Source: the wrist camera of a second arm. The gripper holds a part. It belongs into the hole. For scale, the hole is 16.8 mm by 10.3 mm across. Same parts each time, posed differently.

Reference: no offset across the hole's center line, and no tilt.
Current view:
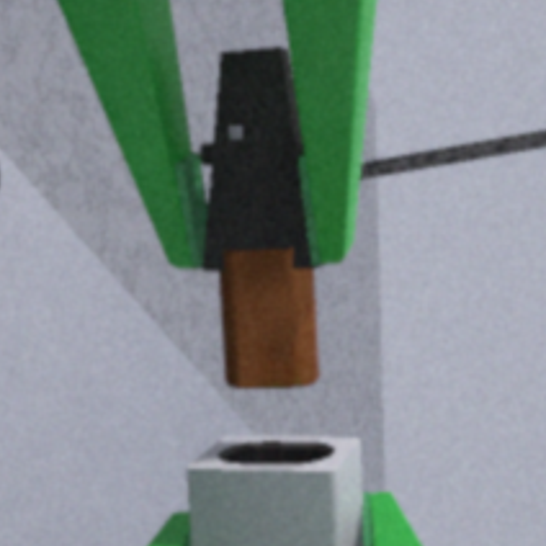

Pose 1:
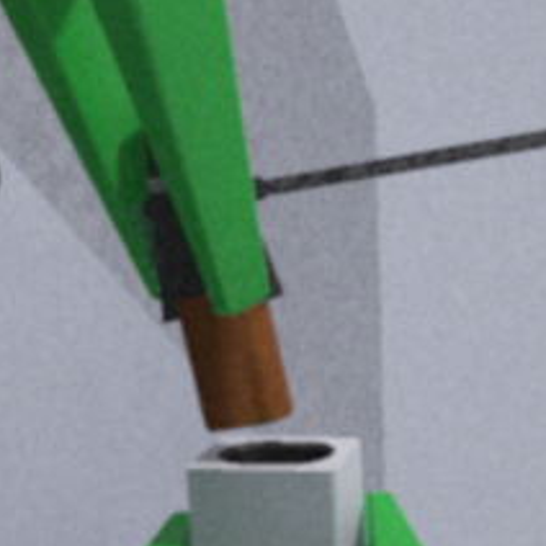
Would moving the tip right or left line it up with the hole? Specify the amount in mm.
3.7 mm right
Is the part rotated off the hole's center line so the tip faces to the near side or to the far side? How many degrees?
3° to the near side
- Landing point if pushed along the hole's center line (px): (252, 453)
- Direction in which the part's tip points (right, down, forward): [0.23, 0.97, 0.00]

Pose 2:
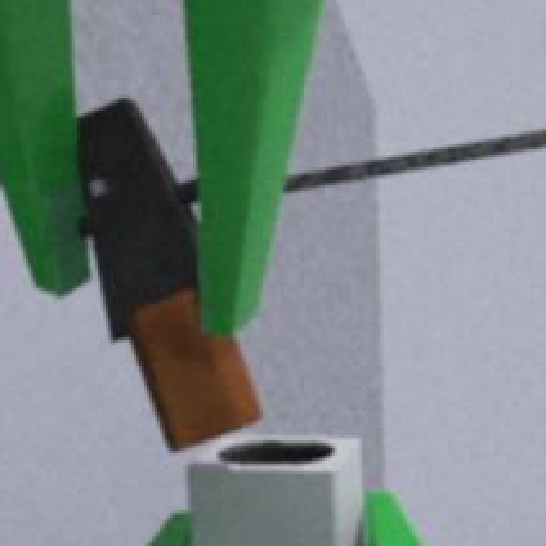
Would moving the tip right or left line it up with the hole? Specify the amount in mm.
8.5 mm right
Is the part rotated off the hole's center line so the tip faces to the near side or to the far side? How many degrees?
10° to the near side
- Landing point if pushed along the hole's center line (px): (219, 473)
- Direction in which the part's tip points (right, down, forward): [0.35, 0.93, -0.09]

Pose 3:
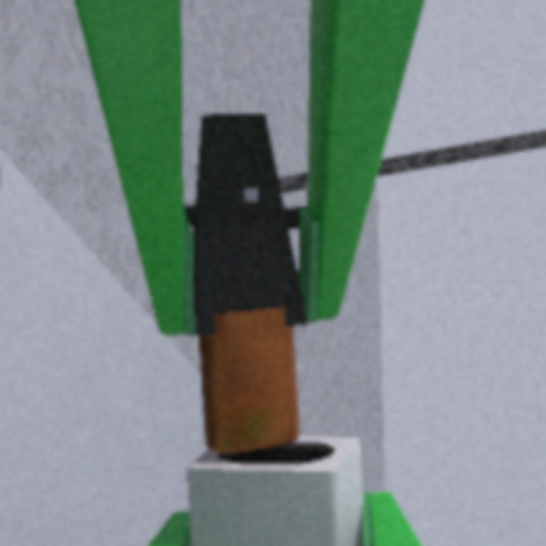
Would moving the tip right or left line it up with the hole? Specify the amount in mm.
3.4 mm right
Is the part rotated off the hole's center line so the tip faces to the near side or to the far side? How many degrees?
2° to the near side
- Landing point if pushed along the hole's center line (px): (253, 452)
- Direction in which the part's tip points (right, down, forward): [0.06, 1.00, 0.00]

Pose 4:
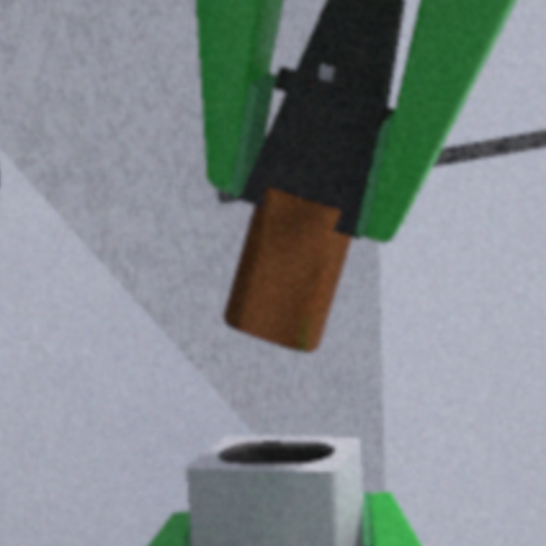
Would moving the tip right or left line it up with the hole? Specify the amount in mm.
0.1 mm left
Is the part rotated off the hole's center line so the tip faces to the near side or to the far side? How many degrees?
8° to the far side
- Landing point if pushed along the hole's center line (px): (277, 469)
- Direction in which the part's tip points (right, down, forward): [-0.29, 0.95, 0.13]
